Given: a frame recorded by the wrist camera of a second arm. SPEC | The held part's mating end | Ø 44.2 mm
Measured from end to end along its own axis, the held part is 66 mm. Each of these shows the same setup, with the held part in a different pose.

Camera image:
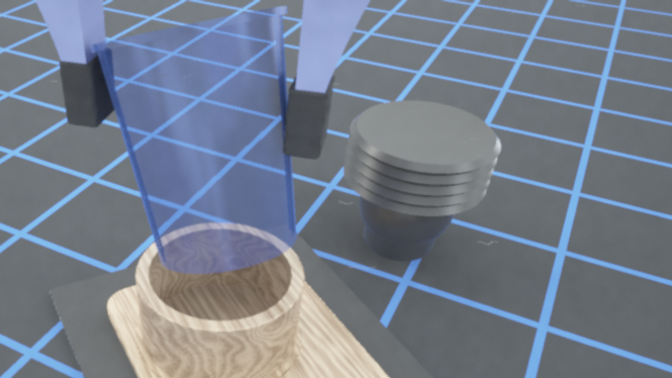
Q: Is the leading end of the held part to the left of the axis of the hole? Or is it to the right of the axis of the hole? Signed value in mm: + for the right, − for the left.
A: 2

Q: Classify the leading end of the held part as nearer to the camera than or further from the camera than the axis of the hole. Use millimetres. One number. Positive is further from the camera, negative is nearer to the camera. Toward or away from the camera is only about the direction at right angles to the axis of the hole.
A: -1

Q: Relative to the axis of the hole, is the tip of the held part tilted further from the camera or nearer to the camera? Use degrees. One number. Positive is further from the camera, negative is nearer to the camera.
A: -19

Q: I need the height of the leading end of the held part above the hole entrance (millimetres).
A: 11 mm

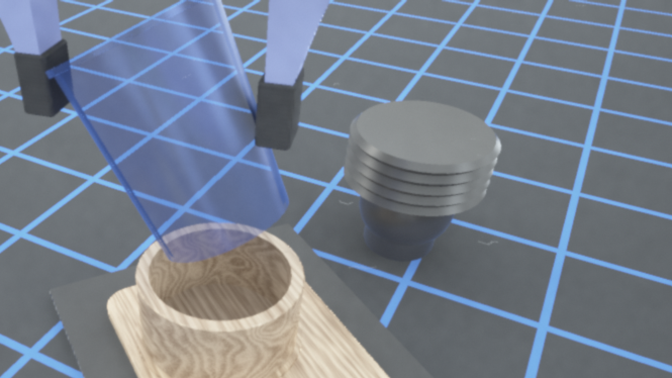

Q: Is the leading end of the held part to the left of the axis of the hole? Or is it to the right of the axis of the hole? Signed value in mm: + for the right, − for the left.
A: 2

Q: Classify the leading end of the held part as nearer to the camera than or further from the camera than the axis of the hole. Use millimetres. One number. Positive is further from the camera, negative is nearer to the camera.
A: 8

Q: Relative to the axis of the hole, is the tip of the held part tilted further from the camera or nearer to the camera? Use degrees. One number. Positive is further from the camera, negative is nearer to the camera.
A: -15

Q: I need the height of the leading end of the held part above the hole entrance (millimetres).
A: 13 mm

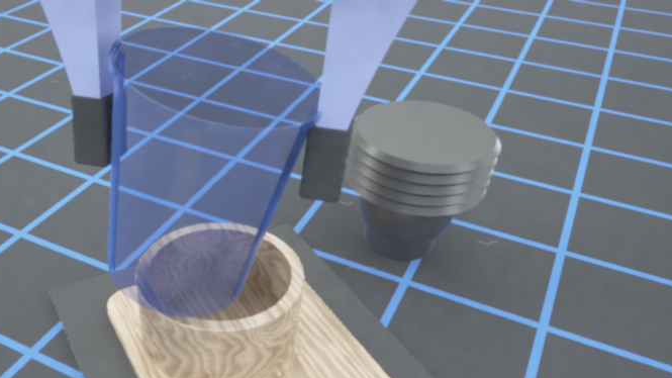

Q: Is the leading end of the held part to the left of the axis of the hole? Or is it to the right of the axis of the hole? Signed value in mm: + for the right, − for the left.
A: -14

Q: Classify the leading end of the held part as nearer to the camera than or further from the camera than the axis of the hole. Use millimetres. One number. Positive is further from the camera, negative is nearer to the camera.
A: -4

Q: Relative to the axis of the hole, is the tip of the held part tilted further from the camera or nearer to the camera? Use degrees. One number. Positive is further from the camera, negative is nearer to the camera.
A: 1

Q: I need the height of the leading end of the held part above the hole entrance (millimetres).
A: 5 mm
